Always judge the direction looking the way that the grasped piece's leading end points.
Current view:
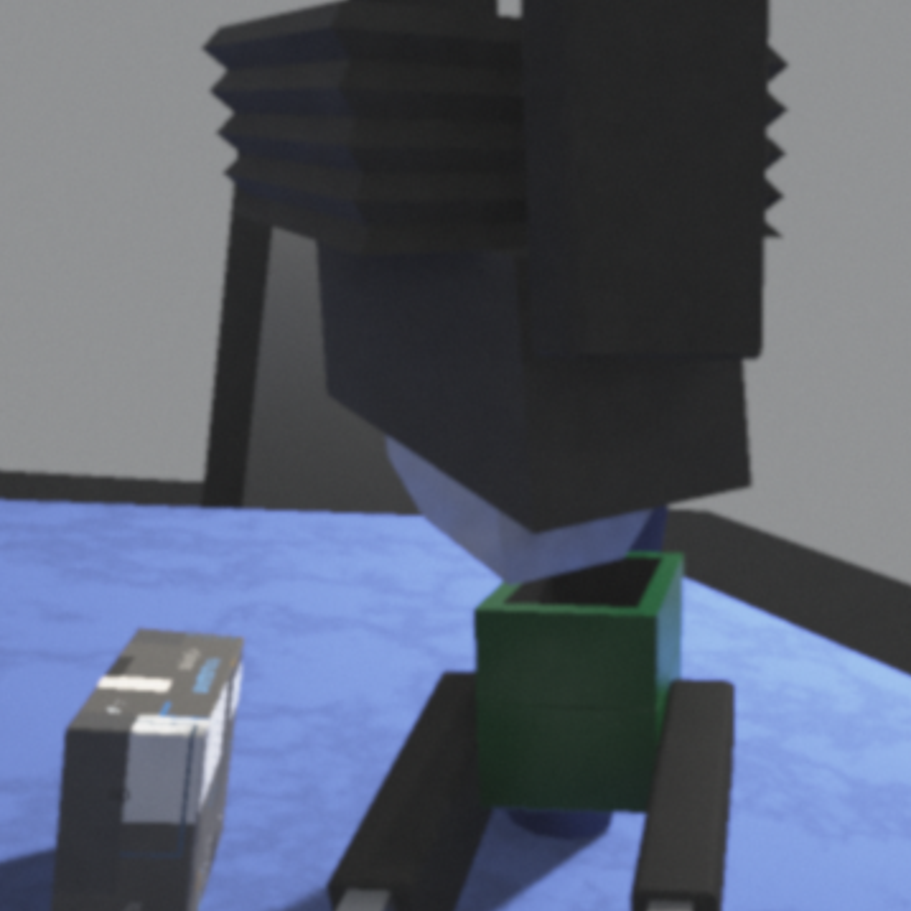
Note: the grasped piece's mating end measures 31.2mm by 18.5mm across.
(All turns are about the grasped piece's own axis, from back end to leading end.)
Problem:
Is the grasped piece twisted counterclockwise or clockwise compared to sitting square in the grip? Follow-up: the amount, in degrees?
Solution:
counterclockwise, 7°
